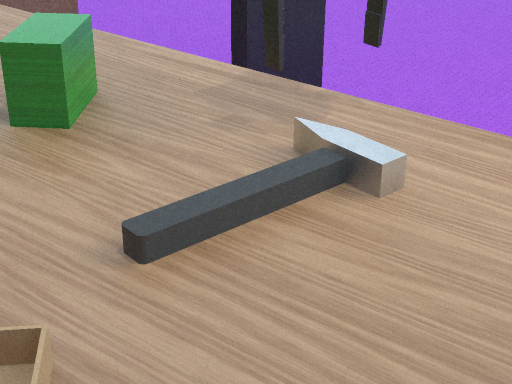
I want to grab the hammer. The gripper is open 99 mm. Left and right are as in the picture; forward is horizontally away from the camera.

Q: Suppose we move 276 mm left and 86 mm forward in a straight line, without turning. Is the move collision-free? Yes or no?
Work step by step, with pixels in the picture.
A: Path of the gripper's tip: [325, 56] to [6, 23]
Height above the table: 54 mm to 54 mm
After 157 mm, a finger hits the block at [77, 27].
Answer: No
